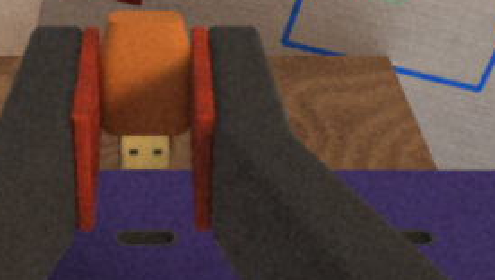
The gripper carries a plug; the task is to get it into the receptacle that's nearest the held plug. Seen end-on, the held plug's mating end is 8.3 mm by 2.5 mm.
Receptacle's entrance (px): [146, 237]
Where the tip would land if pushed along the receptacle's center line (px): [146, 244]

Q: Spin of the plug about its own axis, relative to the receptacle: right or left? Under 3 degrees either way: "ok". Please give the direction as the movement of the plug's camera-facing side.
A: ok
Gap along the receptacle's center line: 15.0 mm
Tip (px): [145, 165]

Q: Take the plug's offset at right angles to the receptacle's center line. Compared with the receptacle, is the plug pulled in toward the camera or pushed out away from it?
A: Pulled in

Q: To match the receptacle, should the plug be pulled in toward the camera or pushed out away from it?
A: Pushed out
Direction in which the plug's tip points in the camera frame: [0.00, 0.87, 0.50]
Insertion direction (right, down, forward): [0.00, 0.87, 0.50]
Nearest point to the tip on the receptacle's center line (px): [145, 159]
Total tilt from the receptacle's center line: 0 degrees
